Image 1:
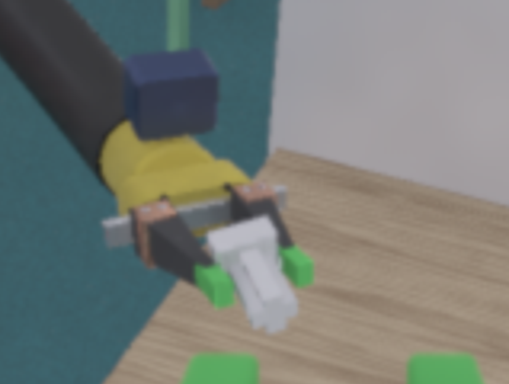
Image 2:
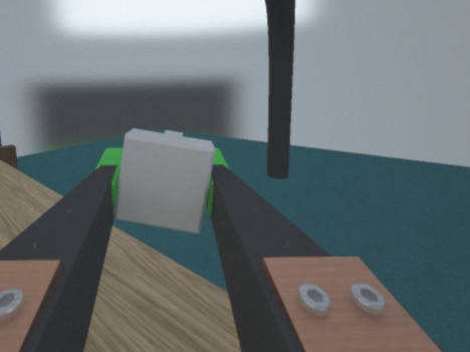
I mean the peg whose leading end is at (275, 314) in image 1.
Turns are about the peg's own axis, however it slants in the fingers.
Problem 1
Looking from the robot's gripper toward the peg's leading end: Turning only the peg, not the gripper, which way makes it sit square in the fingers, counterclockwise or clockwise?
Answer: counterclockwise
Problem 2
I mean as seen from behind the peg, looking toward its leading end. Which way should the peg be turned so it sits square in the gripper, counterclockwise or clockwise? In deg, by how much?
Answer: 9 deg counterclockwise
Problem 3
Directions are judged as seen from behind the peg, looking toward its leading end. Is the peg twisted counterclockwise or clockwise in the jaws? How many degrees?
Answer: 9 deg clockwise
